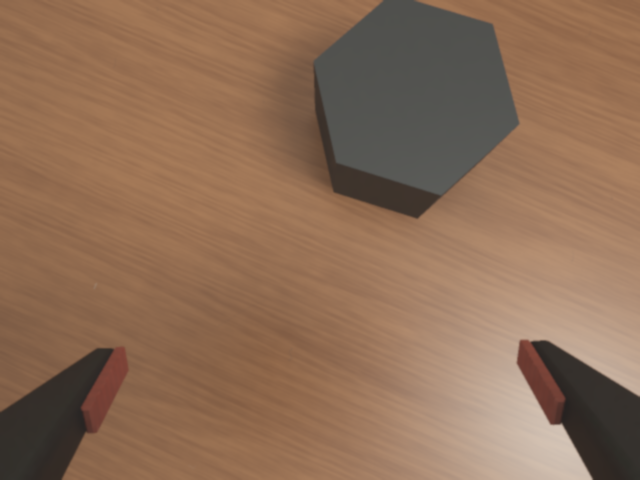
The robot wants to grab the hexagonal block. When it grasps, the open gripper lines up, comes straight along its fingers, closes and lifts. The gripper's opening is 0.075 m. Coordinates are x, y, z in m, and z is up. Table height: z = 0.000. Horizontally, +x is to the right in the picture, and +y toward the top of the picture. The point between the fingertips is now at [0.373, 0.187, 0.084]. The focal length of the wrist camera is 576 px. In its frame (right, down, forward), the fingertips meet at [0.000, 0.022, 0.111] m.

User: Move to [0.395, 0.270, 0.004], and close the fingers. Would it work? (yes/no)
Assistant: yes

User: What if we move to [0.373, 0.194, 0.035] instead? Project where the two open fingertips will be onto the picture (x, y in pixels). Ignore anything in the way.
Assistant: [188, 318] and [456, 313]

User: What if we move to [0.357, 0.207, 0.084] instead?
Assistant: [51, 255] and [432, 248]
